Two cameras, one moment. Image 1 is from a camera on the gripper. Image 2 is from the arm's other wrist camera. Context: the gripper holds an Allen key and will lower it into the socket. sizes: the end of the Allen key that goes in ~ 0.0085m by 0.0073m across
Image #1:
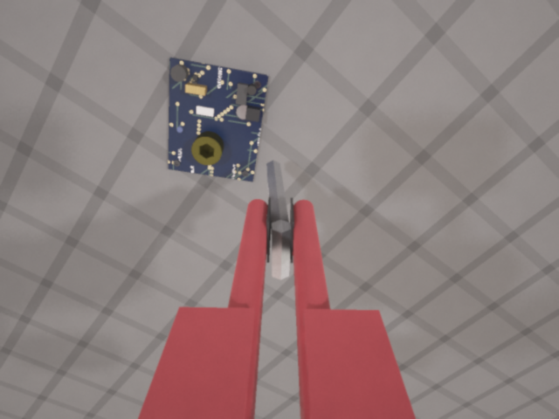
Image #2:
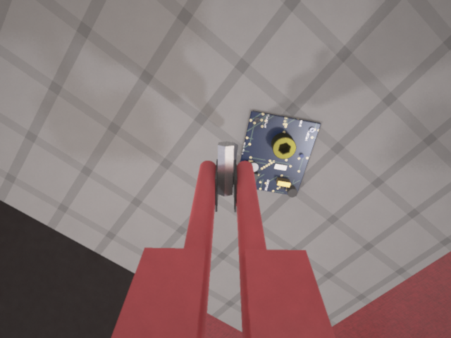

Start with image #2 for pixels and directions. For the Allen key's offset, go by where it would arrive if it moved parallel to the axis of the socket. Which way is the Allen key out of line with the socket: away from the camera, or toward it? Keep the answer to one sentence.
It is out of line toward the camera.

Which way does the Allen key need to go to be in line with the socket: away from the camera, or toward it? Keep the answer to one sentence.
It needs to go away from the camera.

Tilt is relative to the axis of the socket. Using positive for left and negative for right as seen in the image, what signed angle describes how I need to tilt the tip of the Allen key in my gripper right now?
2°

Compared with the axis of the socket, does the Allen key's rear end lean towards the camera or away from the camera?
Towards

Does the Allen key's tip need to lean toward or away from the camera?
It needs to lean toward the camera.

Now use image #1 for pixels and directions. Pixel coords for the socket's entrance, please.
[206, 151]

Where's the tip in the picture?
[273, 166]

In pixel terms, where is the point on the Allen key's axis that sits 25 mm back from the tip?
[275, 190]

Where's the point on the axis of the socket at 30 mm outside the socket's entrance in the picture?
[195, 173]

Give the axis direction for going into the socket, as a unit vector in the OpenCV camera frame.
[-0.01, -0.50, 0.87]

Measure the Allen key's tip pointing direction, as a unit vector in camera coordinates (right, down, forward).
[-0.07, -0.56, 0.83]

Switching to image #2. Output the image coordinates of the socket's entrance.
[284, 148]

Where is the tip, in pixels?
[232, 147]

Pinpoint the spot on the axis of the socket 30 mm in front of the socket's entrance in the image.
[292, 166]

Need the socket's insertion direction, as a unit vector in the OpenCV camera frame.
[0.03, -0.44, 0.90]

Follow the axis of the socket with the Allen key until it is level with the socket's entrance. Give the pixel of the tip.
[233, 142]

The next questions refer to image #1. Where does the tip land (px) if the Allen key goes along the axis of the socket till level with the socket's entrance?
[273, 159]

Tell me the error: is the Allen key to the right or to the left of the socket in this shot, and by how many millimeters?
To the right, 37.3 millimeters

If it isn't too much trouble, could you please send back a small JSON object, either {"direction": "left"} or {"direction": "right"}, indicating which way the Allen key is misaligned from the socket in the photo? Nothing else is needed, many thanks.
{"direction": "right"}
